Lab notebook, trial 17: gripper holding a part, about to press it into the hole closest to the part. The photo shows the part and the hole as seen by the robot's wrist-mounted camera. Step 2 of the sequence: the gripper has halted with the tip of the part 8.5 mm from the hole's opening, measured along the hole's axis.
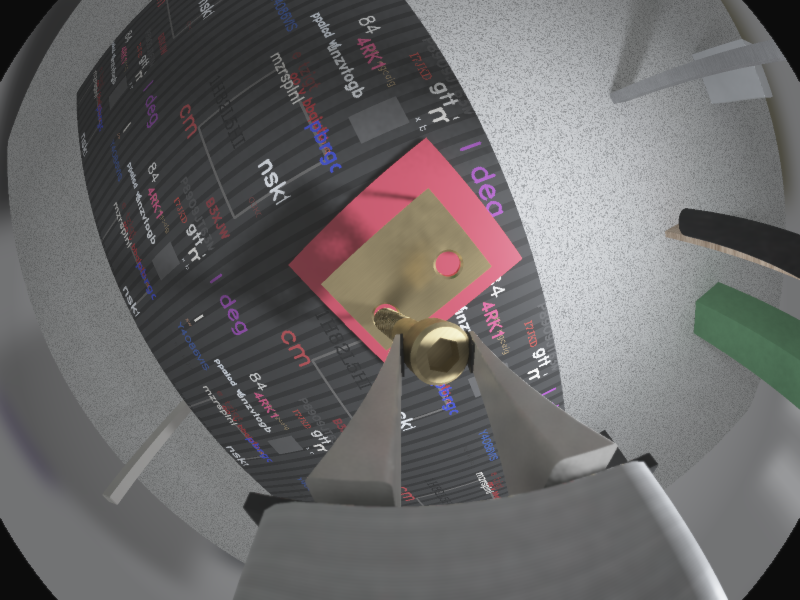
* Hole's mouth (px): (385, 316)
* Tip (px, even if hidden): (384, 319)
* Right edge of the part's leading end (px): (395, 320)
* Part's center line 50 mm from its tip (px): (402, 330)
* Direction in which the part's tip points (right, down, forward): [-0.28, -0.08, 0.96]
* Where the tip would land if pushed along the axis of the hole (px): (385, 315)
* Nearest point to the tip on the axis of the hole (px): (385, 320)
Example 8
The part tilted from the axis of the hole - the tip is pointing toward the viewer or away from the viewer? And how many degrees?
Away, 16°
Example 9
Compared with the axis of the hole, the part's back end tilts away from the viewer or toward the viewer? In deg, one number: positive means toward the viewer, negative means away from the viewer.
16
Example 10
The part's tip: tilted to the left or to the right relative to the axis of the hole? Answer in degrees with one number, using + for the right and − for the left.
-15
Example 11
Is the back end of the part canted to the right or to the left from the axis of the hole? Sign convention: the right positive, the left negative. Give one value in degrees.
15
